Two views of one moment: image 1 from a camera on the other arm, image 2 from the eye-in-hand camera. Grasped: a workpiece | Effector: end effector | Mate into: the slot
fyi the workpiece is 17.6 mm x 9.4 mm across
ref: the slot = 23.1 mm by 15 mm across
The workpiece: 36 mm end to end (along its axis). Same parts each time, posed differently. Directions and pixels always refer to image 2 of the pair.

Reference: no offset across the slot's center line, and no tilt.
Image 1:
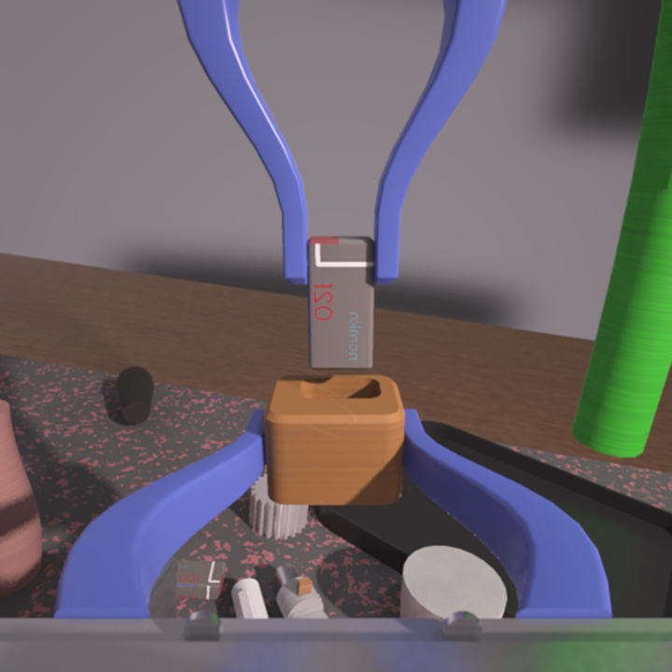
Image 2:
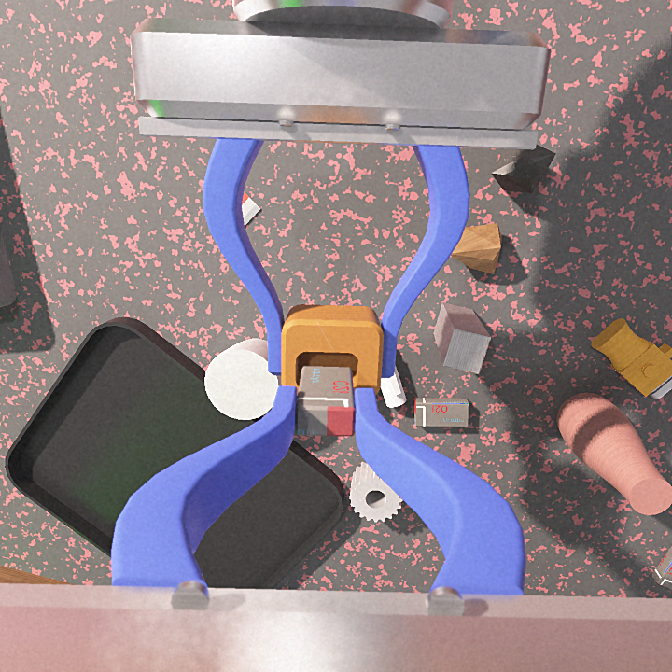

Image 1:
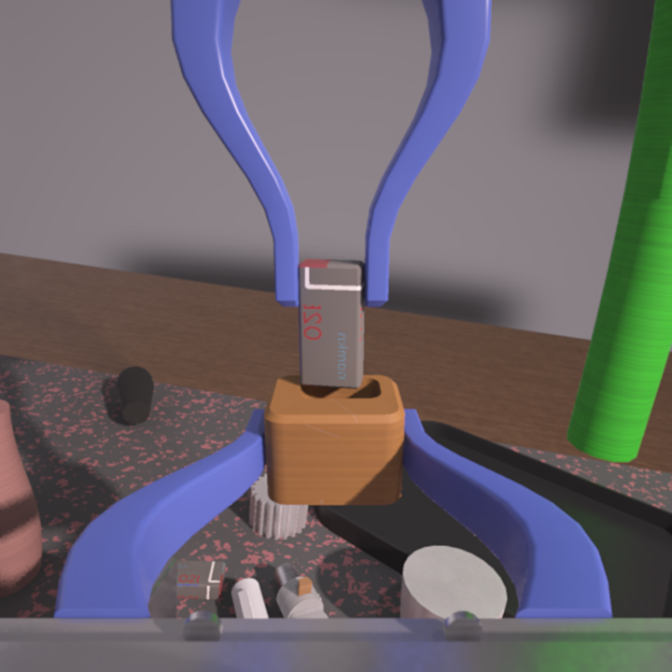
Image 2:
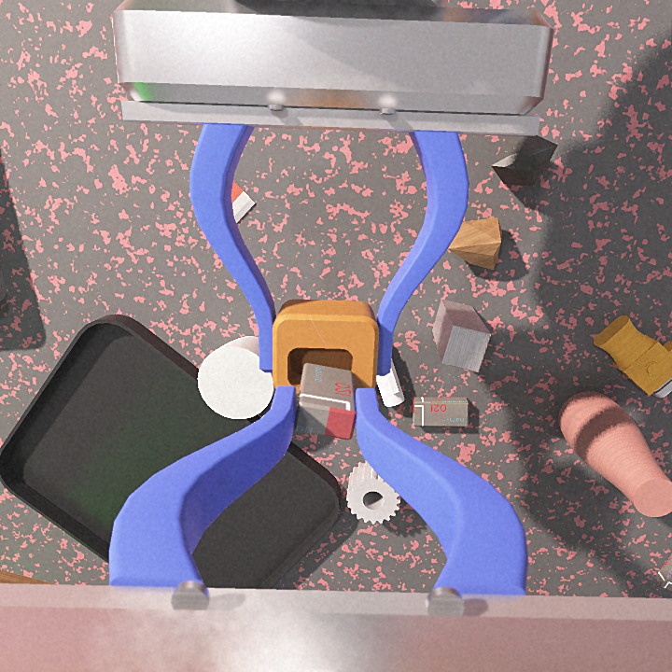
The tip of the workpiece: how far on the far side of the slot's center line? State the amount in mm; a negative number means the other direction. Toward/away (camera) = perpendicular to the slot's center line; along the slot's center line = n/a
3.6
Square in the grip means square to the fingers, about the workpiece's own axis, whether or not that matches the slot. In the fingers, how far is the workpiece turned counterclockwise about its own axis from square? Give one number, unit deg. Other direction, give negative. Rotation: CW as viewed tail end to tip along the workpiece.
-9
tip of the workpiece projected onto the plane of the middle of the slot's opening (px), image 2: [326, 378]
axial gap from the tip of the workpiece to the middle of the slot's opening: 0.1 mm

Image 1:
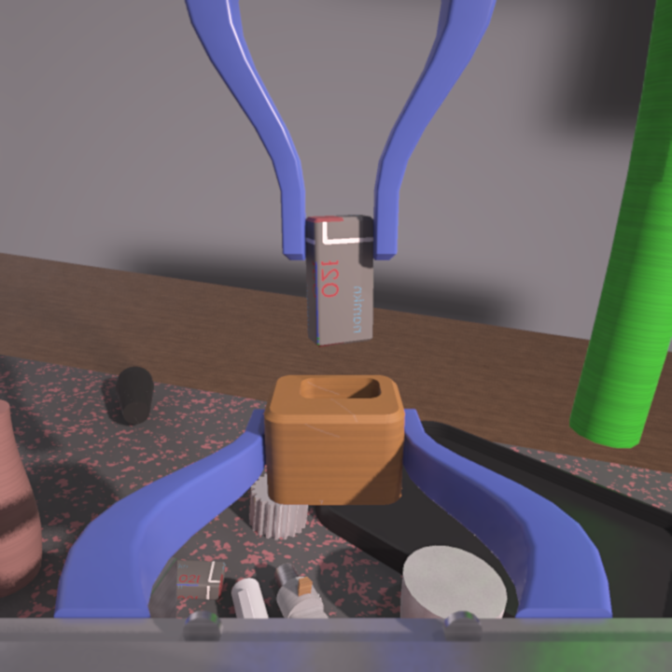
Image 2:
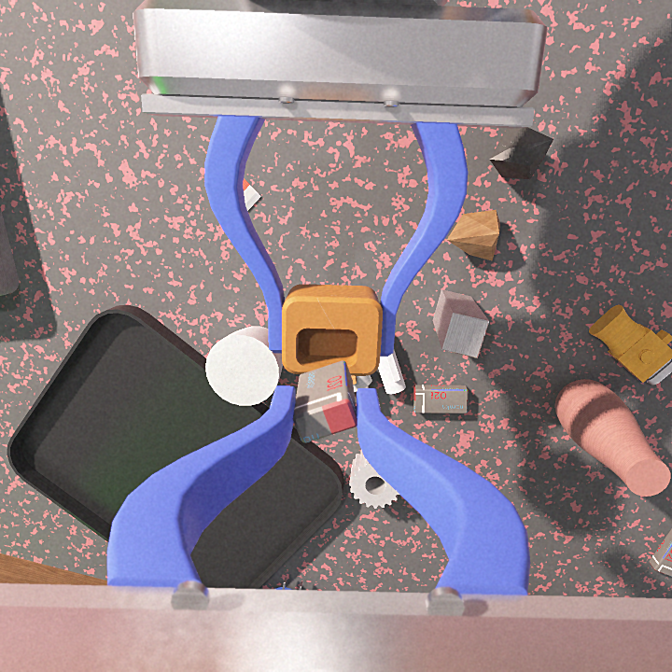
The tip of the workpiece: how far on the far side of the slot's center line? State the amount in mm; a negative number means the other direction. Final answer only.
7.5
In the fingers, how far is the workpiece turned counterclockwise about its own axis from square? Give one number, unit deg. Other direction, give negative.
21
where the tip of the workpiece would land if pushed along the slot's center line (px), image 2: [326, 367]
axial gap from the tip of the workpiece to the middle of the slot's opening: 12.0 mm

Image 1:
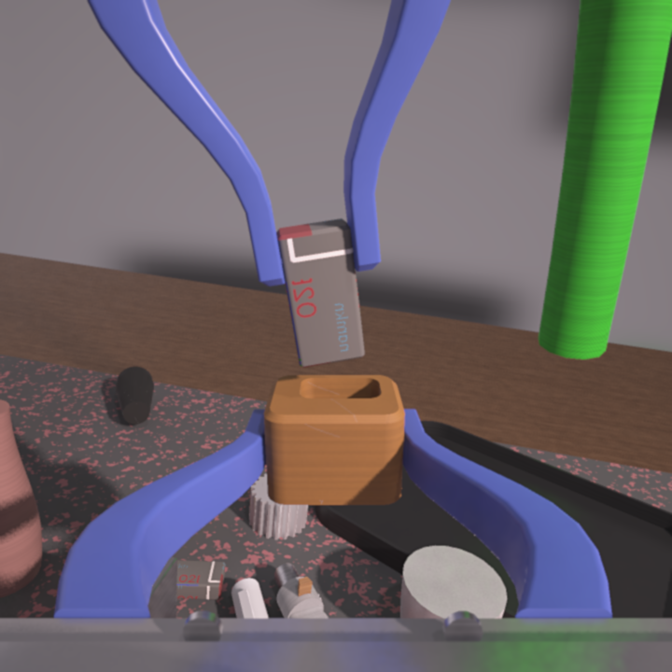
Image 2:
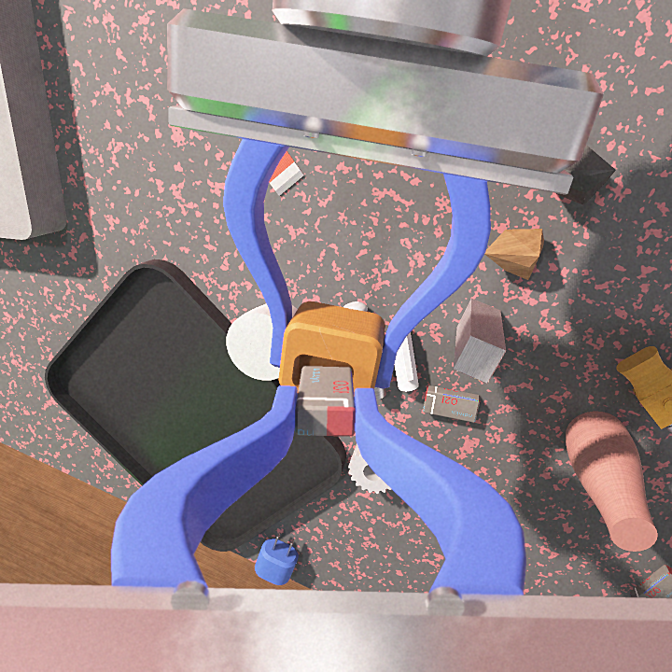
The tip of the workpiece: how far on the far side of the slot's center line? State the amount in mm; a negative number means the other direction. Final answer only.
-6.0
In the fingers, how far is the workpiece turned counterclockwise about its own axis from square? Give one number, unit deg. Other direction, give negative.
0
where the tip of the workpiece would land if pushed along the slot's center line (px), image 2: [331, 363]
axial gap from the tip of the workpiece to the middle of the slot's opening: 11.6 mm

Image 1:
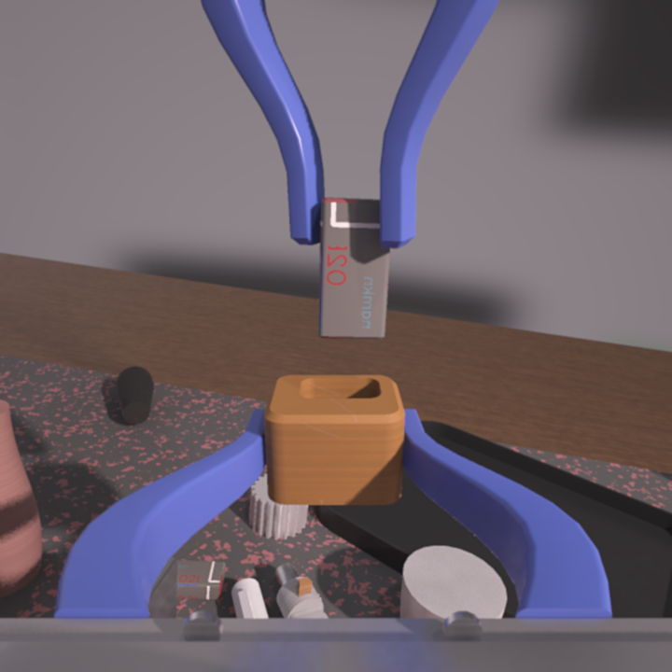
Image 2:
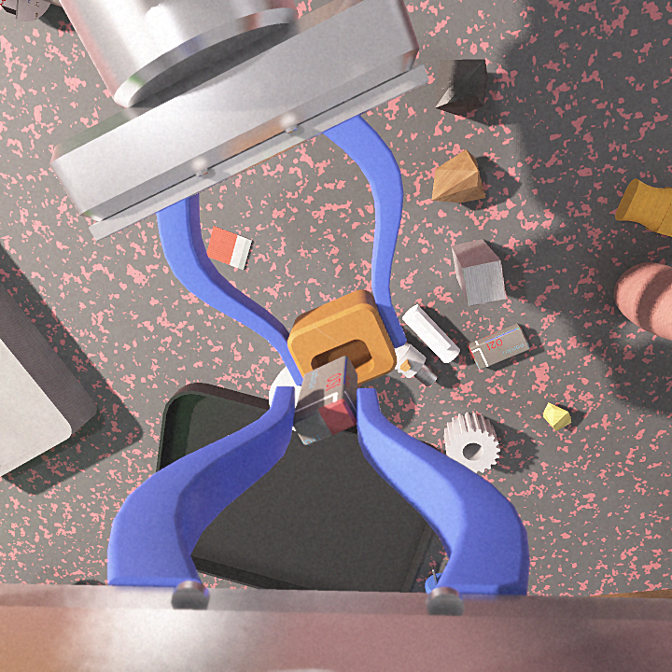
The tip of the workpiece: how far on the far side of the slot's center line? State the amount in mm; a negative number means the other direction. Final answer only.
-2.2
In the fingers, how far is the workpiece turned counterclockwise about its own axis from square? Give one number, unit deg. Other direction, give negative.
29
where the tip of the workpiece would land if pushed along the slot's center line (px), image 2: [332, 358]
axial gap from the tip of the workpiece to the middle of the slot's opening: 17.1 mm
